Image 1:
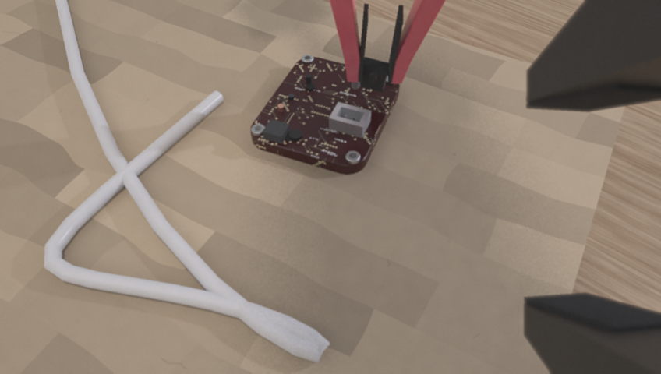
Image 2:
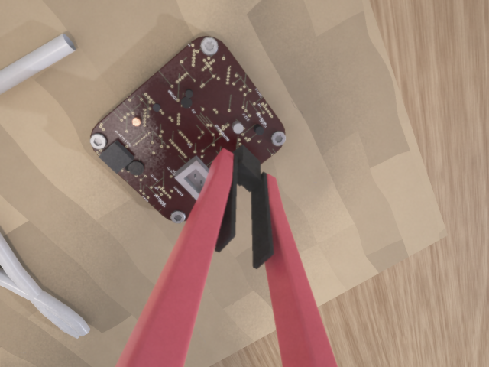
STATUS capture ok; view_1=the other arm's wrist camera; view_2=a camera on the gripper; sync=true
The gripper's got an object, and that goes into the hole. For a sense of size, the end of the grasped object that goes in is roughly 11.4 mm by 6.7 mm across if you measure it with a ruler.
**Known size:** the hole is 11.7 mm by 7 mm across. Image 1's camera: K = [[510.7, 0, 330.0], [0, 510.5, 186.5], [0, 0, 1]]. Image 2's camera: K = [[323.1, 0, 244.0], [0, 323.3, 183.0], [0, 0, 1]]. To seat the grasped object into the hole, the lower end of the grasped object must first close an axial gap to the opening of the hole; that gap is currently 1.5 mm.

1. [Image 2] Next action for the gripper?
Tilt the object's tail end 11° right and 13° toward the camera, pivoting on its leading end. Roll it 4° clockwise, as seen from its tail end. Shift the object 23 mm left and 7 mm away from the camera. Then guide it straight in.
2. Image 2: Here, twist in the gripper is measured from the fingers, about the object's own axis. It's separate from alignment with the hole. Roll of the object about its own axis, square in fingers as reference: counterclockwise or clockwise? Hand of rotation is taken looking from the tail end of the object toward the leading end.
clockwise
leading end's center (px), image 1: (373, 84)
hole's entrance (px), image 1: (350, 114)
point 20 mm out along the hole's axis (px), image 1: (351, 80)
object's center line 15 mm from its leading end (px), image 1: (375, 66)
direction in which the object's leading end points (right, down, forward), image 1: [0.00, 0.39, 0.92]
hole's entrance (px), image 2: (198, 182)
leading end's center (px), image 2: (245, 157)
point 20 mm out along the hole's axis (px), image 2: (199, 203)
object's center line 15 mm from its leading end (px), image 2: (245, 177)
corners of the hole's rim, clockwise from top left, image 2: (183, 178), (195, 168), (213, 187), (201, 196)
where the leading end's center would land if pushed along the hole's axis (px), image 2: (245, 155)
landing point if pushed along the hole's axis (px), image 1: (373, 86)
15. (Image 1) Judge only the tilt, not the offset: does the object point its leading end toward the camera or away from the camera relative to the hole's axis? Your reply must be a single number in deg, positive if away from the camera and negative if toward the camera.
17
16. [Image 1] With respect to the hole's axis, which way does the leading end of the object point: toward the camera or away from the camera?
away
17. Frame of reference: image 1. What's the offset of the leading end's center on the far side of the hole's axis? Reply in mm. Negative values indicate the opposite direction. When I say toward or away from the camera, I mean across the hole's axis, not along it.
21
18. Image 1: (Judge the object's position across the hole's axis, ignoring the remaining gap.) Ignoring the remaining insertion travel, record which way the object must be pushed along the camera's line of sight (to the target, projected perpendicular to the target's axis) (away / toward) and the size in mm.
Toward, 21 mm
